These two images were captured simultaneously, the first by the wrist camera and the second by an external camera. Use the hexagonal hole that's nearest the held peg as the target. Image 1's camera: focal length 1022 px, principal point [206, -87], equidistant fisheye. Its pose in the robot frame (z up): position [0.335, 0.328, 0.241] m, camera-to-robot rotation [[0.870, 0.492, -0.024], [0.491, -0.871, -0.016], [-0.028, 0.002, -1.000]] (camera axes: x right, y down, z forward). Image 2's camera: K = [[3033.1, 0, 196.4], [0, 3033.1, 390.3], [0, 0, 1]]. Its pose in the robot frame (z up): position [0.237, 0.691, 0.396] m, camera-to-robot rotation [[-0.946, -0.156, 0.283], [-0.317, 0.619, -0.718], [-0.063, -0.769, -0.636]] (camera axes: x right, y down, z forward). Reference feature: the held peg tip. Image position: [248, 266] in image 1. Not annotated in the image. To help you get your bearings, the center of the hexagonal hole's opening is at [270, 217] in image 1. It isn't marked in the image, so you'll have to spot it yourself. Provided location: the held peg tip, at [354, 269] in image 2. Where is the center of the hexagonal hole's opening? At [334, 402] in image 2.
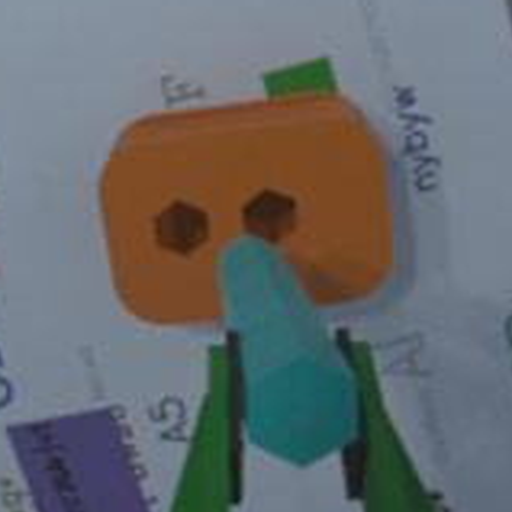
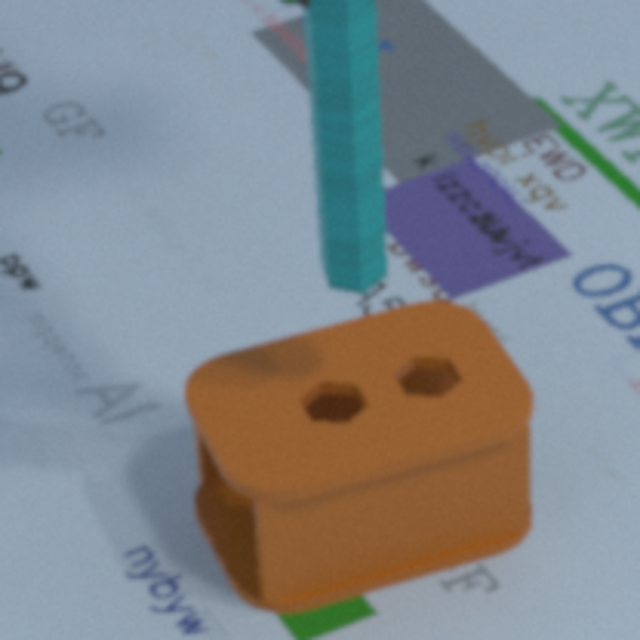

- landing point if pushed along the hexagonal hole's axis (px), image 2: [359, 396]
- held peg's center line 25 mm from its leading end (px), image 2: [348, 173]

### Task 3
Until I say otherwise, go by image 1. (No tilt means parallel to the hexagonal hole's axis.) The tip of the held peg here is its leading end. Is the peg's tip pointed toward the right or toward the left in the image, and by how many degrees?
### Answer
Toward the left, 4°

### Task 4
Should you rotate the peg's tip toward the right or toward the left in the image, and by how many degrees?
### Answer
Toward the right, 4°

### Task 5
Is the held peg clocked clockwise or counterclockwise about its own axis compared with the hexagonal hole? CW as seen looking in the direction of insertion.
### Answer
clockwise

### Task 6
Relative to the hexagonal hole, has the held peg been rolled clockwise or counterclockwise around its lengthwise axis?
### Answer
clockwise
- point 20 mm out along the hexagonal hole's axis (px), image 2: [330, 318]
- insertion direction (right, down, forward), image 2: [0.06, 0.77, 0.64]
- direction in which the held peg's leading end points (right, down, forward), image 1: [-0.02, 0.17, 0.98]
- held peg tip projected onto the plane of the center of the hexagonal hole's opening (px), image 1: [247, 219]
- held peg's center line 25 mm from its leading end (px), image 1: [258, 292]
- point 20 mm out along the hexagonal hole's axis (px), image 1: [273, 247]

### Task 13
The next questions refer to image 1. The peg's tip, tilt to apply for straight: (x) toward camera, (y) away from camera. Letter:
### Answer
x

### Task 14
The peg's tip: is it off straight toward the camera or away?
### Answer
Away, by 10°.
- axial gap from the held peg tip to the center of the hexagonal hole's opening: 30.0 mm

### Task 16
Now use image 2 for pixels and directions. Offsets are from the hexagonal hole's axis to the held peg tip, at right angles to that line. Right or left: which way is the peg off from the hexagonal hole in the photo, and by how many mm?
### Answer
Right, 4.7 mm

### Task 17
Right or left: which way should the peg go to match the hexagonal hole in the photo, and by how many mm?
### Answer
Left, 4.7 mm
